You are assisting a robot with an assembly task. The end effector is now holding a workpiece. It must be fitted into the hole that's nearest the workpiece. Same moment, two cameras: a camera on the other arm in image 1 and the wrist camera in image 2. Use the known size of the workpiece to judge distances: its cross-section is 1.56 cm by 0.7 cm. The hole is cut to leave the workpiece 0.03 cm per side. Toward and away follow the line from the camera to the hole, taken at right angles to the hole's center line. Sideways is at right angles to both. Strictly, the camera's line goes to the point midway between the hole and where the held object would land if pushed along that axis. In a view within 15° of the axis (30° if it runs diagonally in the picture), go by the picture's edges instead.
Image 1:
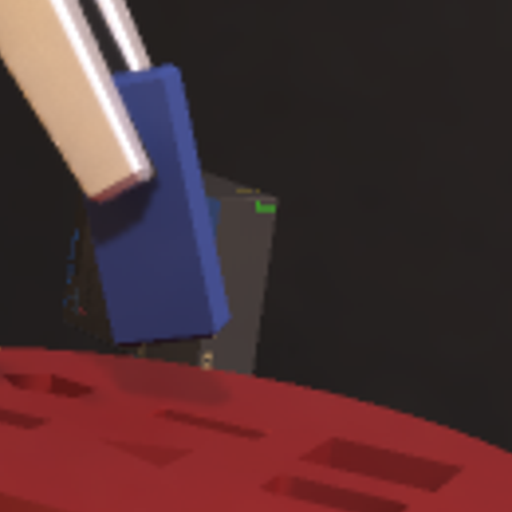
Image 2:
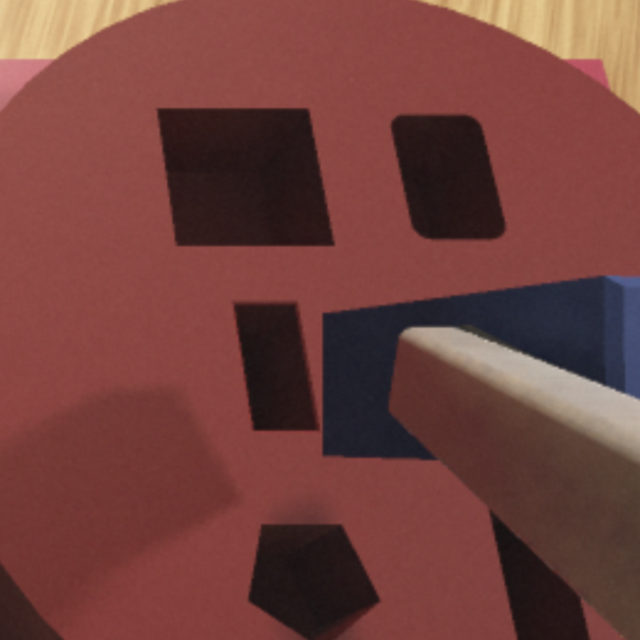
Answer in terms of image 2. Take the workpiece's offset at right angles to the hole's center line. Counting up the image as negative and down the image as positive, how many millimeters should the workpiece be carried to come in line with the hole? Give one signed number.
-6.7 mm
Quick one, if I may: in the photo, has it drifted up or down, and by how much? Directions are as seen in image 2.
Down, 6.7 mm
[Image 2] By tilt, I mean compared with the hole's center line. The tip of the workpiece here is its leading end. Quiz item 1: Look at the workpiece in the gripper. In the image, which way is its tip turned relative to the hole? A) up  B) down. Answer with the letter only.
A
